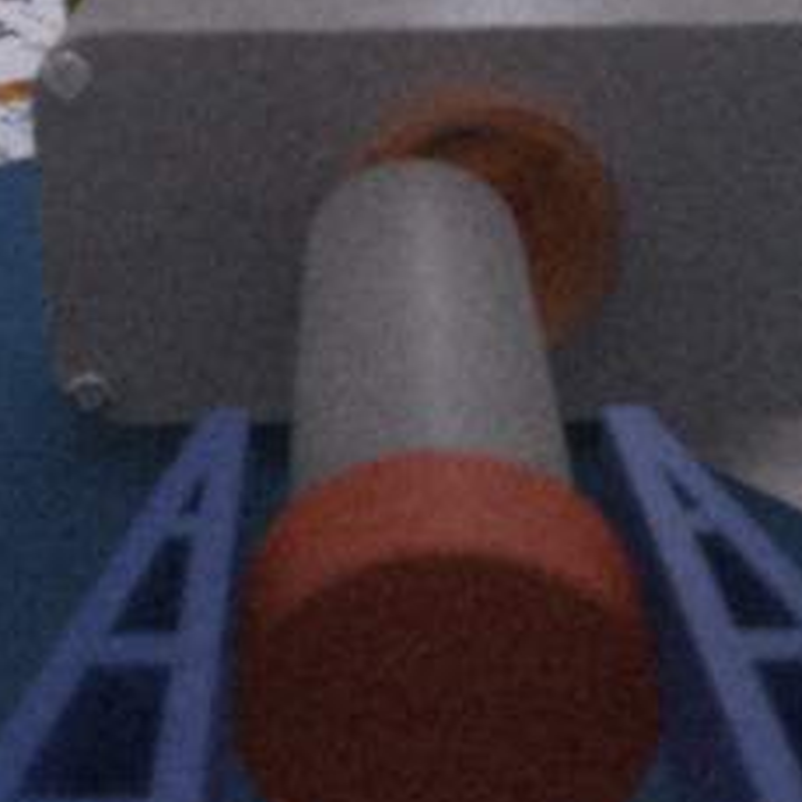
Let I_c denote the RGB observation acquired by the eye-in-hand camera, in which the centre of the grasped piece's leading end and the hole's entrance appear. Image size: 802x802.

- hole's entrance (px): (482, 242)
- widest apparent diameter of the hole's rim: 240 px
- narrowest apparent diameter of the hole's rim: 218 px
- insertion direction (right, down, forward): [0.02, -0.30, 0.95]

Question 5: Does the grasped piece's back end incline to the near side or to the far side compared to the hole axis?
far side

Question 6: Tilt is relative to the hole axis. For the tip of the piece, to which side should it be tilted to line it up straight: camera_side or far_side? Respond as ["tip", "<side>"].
["tip", "far_side"]

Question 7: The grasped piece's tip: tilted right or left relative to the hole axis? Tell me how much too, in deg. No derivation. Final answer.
right, 1°

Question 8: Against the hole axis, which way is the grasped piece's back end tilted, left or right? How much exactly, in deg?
left, 1°
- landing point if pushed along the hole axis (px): (411, 241)
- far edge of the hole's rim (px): (498, 348)
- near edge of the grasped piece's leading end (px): (398, 169)
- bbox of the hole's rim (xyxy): [363, 131, 602, 348]
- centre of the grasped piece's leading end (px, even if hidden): (412, 250)
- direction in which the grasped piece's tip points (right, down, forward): [0.03, -0.35, 0.94]
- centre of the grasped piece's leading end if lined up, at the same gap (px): (484, 251)
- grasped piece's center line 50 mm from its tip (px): (430, 500)
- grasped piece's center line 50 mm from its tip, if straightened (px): (436, 475)

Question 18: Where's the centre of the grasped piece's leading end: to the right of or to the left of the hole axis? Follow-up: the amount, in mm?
left, 8.9 mm
